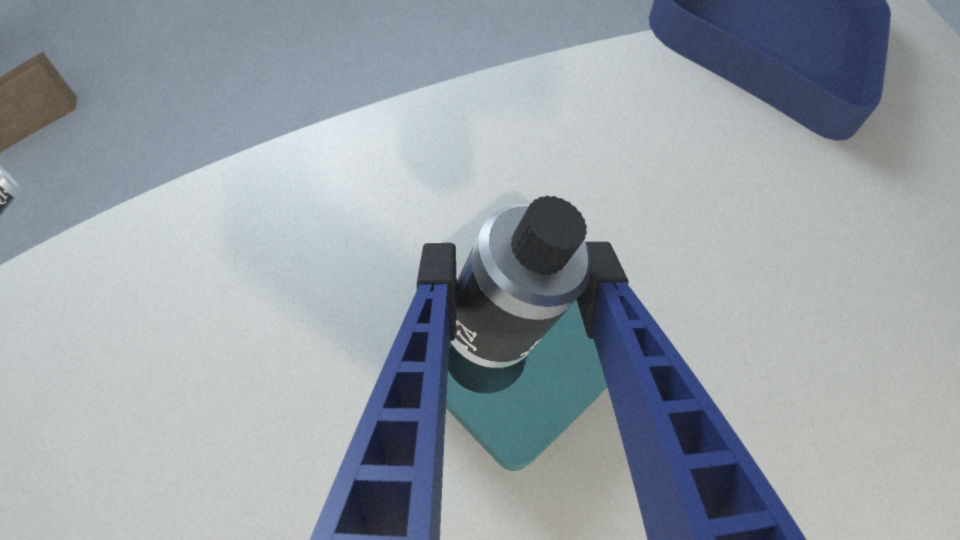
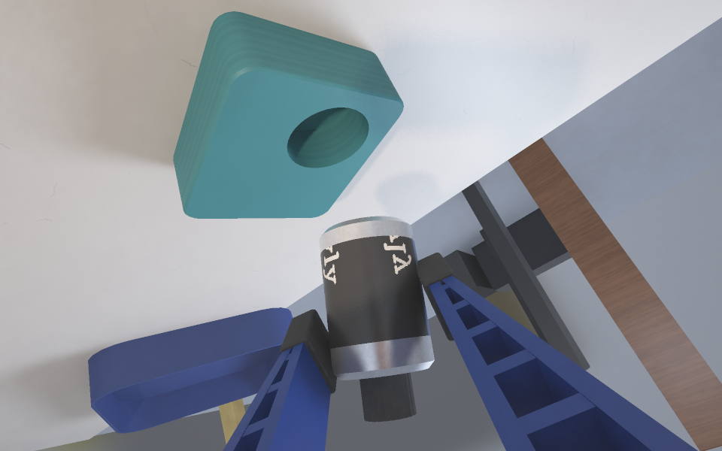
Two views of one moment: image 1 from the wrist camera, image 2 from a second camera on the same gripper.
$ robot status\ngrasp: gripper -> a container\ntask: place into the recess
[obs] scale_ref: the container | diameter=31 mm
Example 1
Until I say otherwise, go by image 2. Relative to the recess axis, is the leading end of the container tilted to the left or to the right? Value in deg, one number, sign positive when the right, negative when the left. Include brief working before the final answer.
Leading end at (364,229)
50 mm back along its center line: (386,388)
If it were straight, that would be at (427,377)
The difference has a component of 43.4 px to the left
At about 3.45 px/mm, that's 43.4 / 3.45 = 12.6 mm
Its back end leans asin(12.6 / 50) = 15° that way, so its leading end points to the right
So: +15
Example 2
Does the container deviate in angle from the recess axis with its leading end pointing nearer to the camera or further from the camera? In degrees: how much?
8 degrees nearer
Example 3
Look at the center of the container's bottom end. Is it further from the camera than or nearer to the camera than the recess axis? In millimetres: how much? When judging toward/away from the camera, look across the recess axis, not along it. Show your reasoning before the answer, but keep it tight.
Image 2: leading end at (364,229), recess at (328,140)
Image 1: leading end at (489,324), recess at (485,353)
Let g be the gap along the axis, d the offset away from image 2's camera, and s the offset to the right in image 2
s ≈ -0.7 mm
In image 2 it looks 31.4 mm out along the axis: 0.79 g + 0.62 d = 31.4
In image 1 it looks 9.2 mm out along the axis: 0.27 g + 0.96 d + 0.02 s = 9.2
Solving: g = 41.3 mm, d = -2.0 mm
So: 2.0 mm nearer
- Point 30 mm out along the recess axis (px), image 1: (487,329)
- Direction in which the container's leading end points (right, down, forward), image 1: [-0.27, 0.51, 0.82]
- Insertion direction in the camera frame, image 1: [0.00, 0.41, 0.91]
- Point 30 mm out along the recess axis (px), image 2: (356,203)
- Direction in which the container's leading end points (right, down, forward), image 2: [-0.13, -0.95, 0.29]
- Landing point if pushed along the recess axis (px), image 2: (325,137)
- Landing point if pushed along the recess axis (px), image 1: (487,358)
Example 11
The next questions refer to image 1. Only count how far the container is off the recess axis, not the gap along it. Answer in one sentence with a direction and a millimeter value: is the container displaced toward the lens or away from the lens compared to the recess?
It is displaced 2.0 mm toward the lens.
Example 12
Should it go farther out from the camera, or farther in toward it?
Farther out from the camera, 2.0 mm.
